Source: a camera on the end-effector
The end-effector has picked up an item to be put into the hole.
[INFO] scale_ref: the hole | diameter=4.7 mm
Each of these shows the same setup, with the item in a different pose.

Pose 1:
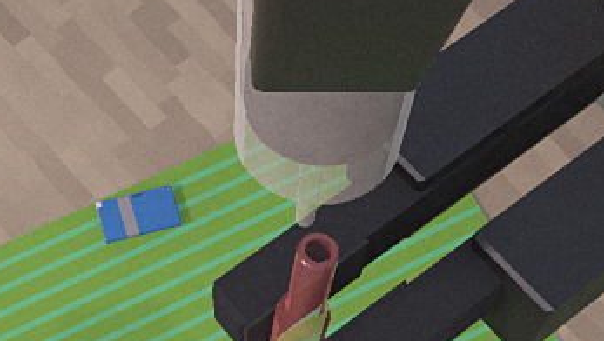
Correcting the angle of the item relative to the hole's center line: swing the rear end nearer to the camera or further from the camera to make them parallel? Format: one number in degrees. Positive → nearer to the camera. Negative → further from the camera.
0
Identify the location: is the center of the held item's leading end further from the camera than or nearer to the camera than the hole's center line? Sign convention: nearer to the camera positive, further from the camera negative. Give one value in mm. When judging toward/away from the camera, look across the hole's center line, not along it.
1
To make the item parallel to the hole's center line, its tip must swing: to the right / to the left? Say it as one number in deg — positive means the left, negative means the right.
2
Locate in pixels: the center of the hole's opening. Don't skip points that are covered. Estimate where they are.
[318, 250]
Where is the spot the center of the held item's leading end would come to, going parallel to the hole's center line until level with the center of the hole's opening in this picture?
[298, 250]
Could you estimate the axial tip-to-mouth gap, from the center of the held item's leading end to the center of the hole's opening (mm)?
11 mm

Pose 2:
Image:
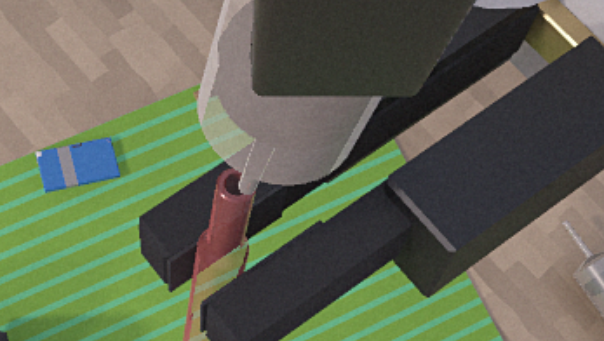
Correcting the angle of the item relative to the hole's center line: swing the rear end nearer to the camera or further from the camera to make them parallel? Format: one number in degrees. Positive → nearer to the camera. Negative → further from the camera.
-1
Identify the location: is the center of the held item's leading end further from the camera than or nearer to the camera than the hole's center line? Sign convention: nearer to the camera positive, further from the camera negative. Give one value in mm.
9
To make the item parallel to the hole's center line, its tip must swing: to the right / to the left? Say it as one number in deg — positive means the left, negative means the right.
-5
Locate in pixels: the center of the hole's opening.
[236, 184]
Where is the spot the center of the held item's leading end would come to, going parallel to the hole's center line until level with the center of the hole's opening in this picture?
[236, 231]
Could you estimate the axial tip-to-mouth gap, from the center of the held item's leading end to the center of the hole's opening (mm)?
16 mm

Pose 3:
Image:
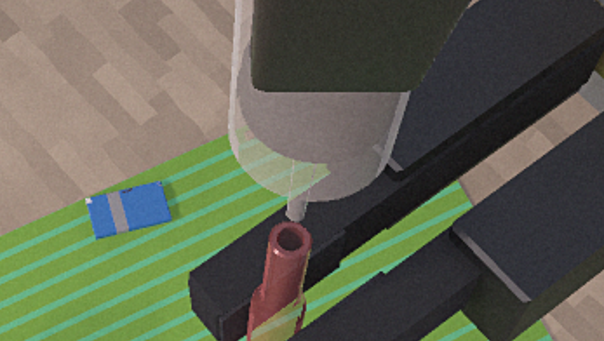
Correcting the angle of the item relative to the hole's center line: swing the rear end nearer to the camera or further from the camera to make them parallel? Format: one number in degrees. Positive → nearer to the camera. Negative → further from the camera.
0
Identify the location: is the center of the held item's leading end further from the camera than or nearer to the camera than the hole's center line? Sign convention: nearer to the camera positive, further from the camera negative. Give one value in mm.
0
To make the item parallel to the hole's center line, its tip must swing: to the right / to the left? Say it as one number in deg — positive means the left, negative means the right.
0
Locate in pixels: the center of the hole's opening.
[290, 238]
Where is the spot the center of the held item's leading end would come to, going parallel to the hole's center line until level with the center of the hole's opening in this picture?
[290, 238]
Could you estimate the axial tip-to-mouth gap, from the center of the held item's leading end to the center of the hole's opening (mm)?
8 mm

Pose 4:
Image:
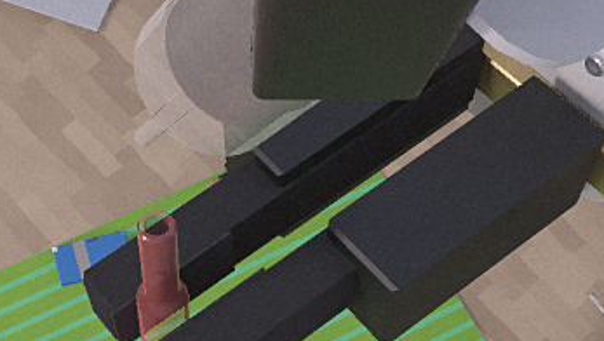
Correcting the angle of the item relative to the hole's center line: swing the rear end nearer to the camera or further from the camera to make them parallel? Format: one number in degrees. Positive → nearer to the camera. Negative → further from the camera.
-18
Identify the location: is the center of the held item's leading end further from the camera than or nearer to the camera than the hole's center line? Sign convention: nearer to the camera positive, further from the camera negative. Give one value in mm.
0
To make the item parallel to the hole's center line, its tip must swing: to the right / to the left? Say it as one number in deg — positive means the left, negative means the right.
-26
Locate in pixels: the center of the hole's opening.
[156, 225]
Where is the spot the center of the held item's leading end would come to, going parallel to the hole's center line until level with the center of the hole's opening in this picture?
[150, 226]
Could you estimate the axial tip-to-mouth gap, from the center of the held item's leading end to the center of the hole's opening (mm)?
25 mm

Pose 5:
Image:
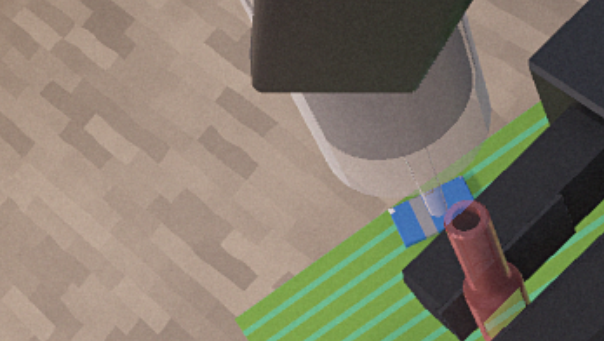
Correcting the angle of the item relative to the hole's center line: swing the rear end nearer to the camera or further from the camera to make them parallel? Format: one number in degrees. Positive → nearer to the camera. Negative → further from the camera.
0
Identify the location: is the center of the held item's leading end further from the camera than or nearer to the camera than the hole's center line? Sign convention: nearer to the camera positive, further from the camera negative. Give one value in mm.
1
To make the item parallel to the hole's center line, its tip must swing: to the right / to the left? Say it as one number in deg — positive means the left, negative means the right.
-1
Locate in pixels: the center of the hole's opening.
[465, 218]
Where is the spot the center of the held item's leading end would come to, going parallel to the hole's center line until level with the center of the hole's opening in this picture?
[448, 231]
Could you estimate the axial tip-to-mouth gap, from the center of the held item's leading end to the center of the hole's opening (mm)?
8 mm

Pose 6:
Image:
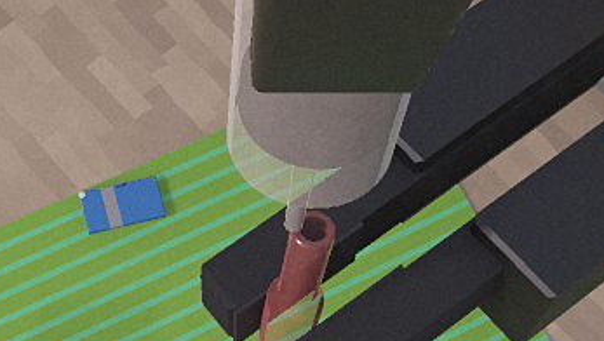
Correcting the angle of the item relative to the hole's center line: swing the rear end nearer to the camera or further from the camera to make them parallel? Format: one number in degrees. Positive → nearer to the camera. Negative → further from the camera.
1
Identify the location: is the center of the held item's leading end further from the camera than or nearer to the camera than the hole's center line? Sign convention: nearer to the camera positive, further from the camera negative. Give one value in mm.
1
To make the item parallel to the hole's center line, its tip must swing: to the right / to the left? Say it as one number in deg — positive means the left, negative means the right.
1
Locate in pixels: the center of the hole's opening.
[313, 229]
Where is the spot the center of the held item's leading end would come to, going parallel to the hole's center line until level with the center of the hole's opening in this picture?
[292, 229]
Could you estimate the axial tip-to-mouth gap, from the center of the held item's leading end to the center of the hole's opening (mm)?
1 mm

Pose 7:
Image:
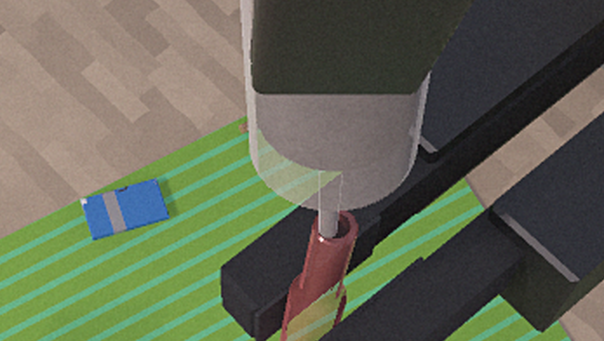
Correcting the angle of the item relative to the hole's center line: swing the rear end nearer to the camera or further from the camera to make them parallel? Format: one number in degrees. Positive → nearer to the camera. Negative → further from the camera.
1
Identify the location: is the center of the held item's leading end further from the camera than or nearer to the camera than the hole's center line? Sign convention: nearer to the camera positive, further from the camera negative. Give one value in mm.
2
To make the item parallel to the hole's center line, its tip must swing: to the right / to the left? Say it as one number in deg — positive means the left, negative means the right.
6
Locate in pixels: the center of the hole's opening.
[336, 225]
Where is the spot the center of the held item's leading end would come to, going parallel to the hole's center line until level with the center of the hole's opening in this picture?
[327, 232]
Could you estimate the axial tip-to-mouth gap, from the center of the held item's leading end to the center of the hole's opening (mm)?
1 mm

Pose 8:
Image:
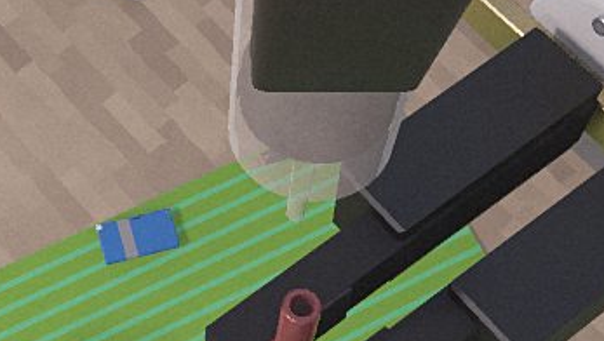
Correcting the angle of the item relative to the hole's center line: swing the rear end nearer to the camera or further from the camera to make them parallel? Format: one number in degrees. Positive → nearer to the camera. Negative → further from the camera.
0
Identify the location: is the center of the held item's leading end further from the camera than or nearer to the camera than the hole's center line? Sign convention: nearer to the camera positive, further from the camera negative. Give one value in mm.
-3
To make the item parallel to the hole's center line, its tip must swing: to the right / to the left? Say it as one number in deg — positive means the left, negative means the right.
0
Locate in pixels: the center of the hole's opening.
[302, 305]
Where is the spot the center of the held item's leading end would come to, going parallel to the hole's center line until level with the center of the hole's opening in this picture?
[281, 287]
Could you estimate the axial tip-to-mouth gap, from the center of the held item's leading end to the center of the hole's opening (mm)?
27 mm
